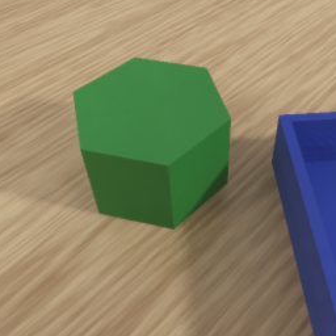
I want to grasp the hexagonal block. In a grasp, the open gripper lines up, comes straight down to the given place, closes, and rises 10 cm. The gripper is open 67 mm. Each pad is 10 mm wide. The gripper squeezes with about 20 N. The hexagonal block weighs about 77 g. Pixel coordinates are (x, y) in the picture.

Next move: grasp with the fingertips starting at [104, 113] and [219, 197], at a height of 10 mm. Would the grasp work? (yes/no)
yes
